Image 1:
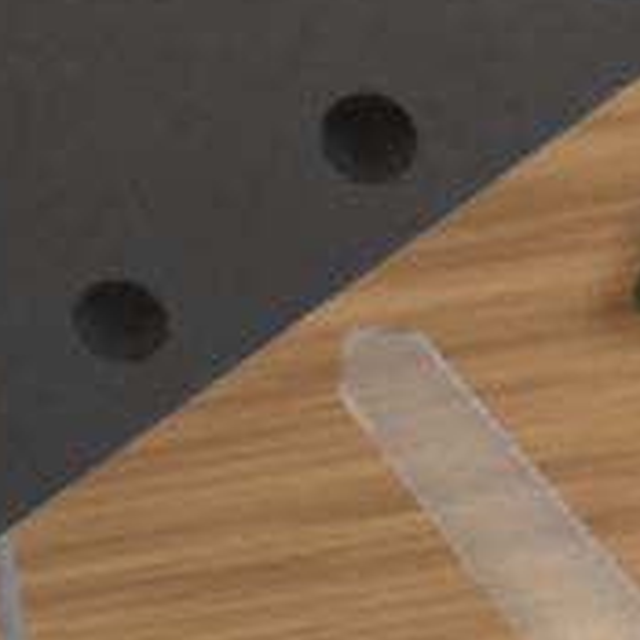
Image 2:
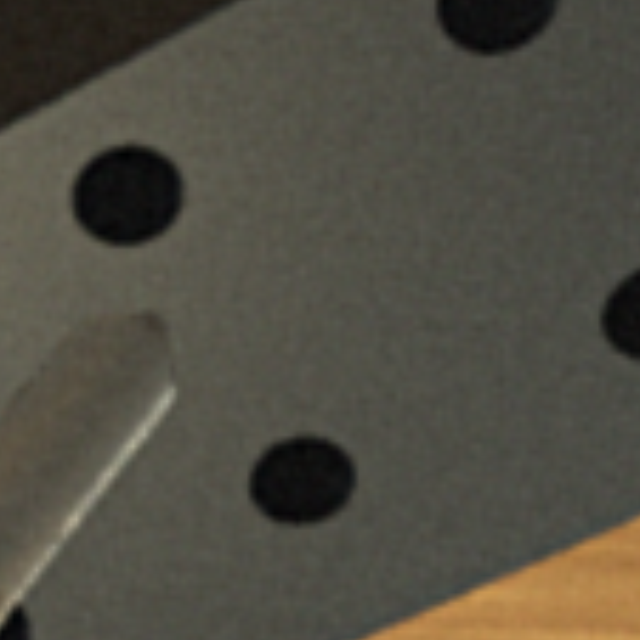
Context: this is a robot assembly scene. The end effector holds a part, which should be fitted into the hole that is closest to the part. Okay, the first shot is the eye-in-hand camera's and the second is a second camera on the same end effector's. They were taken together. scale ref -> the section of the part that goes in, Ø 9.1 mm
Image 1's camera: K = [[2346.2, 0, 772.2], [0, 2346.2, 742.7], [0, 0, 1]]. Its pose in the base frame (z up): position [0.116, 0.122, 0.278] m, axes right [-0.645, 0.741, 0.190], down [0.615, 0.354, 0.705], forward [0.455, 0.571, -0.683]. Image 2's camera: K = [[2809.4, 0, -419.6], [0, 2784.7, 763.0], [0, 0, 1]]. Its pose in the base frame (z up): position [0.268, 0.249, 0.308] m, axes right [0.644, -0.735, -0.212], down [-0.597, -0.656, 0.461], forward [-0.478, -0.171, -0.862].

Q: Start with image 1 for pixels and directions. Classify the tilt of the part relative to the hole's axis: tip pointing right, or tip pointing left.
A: Left
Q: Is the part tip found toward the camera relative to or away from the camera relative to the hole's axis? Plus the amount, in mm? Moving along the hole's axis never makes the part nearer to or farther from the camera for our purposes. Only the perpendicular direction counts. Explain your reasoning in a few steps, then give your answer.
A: Image 1: tip at (356, 335), hole at (368, 139)
Image 2: tip at (154, 326), hole at (127, 196)
Let g be the gap along the axis, d the offset away from image 1's camera, and s the offset to the right in image 1
s ≈ 0.9 mm
In image 1 it looks 17.2 mm out along the axis: 0.39 g + 0.92 d = 17.2
In image 2 it looks 10.0 mm out along the axis: 0.43 g - 0.83 d - 0.36 s = 10.0
Solving: g = 33.1 mm, d = 4.7 mm
Answer: Away, 4.7 mm
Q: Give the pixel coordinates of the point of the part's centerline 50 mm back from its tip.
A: (580, 615)
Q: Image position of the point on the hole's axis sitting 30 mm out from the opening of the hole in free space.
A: (352, 272)
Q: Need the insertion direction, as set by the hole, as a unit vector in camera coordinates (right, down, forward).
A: [-0.09, -0.60, 0.79]
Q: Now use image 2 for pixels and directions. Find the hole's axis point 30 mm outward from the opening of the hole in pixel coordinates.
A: (144, 363)
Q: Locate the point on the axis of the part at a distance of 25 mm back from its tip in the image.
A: (33, 472)
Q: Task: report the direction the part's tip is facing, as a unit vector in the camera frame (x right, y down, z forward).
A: [0.48, -0.52, 0.71]
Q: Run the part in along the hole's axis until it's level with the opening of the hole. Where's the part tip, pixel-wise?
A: (134, 144)
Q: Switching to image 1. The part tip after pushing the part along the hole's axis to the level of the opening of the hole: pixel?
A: (373, 184)
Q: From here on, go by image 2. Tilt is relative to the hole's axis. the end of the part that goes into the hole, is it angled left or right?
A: right
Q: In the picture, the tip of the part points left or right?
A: right
